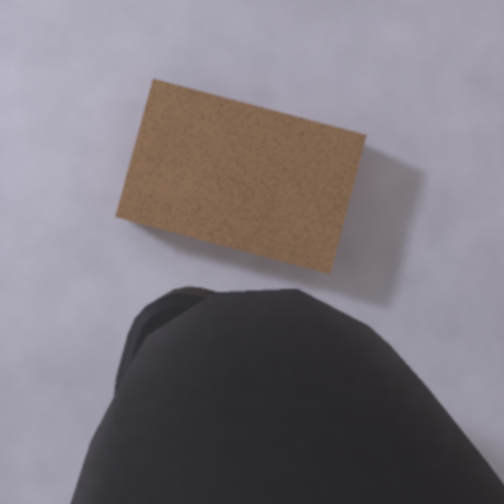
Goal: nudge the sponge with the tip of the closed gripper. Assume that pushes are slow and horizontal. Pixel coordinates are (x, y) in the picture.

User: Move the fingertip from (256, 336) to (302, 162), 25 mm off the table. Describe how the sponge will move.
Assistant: It slides, and turns counterclockwise by about 40° (seen from above).
